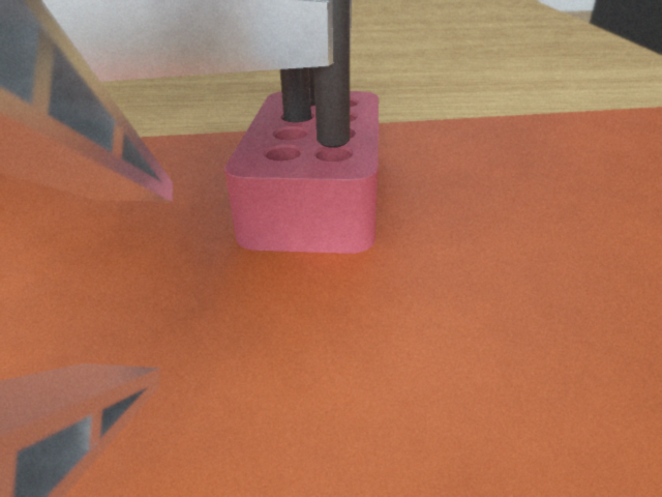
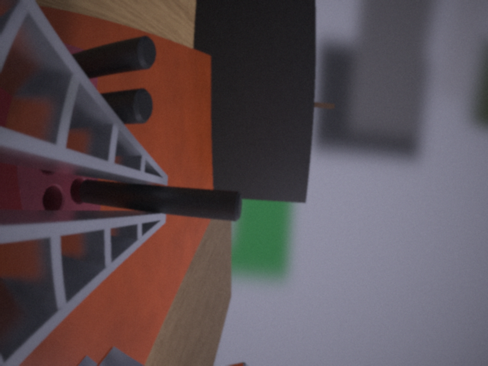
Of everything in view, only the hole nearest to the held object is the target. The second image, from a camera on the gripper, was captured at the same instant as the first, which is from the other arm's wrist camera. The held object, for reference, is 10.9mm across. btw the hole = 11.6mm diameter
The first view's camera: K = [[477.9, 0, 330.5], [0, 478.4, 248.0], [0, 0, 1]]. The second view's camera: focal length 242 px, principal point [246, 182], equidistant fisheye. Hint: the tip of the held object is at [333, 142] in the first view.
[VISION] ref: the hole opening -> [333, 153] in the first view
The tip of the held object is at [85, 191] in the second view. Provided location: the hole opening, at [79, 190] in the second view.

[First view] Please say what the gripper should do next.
It's lined up and straight, so slide it straight in.
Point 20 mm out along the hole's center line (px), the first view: [332, 92]
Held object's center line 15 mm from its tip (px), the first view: [332, 96]
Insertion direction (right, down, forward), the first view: [0.02, 0.82, 0.58]
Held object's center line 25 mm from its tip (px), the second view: [127, 196]
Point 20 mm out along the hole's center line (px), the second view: [111, 193]
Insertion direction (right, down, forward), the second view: [-0.99, -0.06, 0.10]
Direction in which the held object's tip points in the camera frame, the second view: [-0.99, -0.07, 0.10]
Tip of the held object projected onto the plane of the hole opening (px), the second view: [79, 190]
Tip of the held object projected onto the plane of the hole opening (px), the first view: [333, 153]
